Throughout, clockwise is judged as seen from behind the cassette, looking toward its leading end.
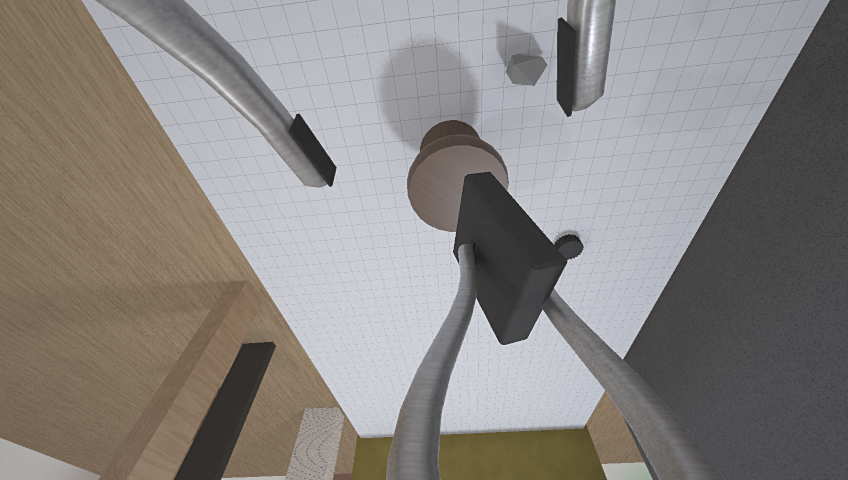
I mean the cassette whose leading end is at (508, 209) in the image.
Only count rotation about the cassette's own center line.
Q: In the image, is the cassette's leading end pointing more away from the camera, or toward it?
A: Toward
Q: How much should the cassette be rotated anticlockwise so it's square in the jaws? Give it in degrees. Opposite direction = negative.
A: 18.7
